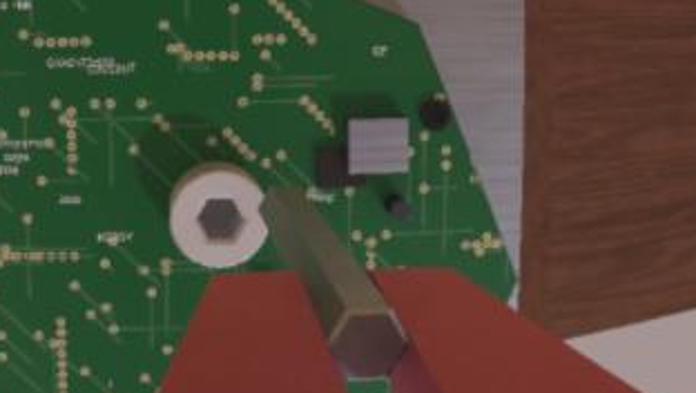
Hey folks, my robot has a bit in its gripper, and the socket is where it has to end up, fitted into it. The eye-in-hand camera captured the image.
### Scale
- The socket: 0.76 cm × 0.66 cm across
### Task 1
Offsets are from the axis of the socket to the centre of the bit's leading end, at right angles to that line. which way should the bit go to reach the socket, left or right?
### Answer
left
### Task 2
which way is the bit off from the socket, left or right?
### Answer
right
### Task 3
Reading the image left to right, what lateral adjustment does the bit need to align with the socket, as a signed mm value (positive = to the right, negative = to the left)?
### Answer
-5.8 mm
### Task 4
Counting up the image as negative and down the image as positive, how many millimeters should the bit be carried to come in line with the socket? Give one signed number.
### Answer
+9.1 mm
